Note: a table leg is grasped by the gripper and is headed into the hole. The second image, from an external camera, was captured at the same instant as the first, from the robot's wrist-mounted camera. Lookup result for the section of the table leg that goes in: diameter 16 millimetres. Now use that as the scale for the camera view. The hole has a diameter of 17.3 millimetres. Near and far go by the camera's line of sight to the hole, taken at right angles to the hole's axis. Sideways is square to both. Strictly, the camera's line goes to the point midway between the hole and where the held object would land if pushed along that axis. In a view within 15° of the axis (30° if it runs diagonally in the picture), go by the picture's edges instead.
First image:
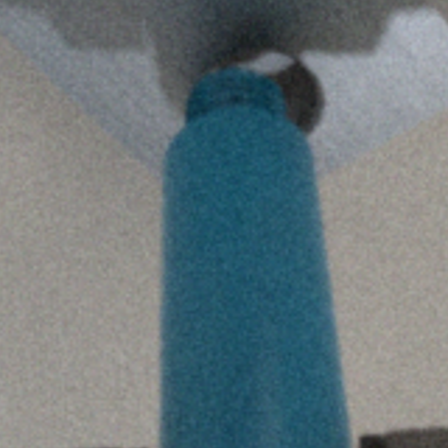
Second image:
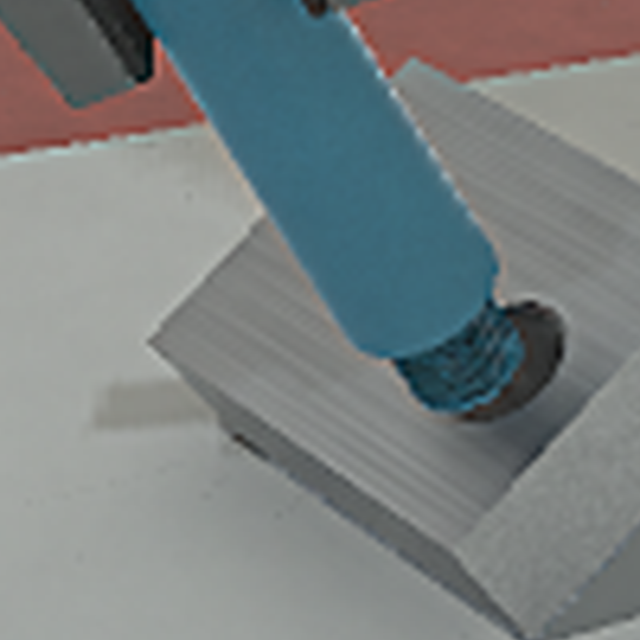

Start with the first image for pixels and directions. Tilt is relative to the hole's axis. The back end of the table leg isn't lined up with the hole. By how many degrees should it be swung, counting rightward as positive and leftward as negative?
-6°
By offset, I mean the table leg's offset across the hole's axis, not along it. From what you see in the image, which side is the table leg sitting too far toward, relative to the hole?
The left
